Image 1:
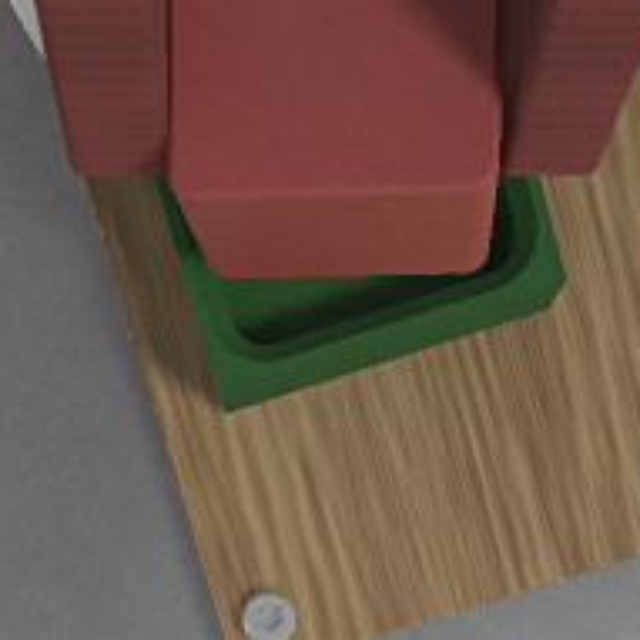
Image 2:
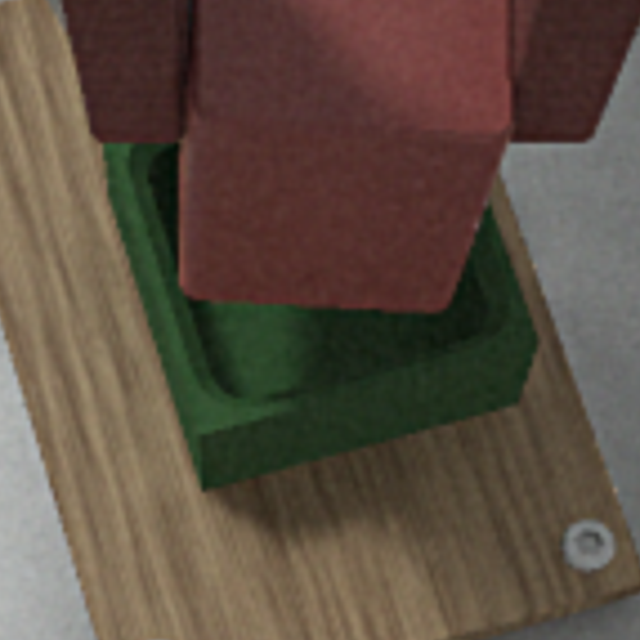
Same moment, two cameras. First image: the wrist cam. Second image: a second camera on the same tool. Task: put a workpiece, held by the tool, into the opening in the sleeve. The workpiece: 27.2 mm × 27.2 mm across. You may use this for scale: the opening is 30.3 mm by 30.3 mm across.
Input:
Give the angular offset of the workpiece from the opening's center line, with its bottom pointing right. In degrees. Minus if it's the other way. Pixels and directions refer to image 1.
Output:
4
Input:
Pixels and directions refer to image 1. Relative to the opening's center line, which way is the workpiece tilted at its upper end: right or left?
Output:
Left
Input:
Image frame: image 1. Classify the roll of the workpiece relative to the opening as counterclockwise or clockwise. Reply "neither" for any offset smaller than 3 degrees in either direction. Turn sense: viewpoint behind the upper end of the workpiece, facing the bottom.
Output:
Clockwise
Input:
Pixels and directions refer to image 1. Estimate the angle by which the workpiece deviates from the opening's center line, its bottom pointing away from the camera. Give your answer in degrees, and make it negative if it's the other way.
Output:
0
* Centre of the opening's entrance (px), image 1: x=339, y=152
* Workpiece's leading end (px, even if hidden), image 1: x=348, y=127
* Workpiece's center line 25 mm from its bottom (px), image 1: x=334, y=27
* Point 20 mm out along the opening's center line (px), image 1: x=343, y=83
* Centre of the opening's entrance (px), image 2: x=317, y=231
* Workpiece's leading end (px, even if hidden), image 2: x=315, y=184
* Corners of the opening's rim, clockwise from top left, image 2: x=138, y=141, x=411, y=71, x=500, y=322, x=221, y=398
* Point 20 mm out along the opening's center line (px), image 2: x=329, y=104
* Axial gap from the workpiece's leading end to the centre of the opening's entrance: 8 mm
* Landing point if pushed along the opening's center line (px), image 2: x=311, y=230
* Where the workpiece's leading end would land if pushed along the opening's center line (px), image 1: x=346, y=153
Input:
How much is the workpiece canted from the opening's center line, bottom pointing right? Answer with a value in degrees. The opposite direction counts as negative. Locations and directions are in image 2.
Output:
-4
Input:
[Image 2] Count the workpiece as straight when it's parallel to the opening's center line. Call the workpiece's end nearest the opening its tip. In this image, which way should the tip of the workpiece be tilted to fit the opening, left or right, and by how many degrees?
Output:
Right, 4 degrees
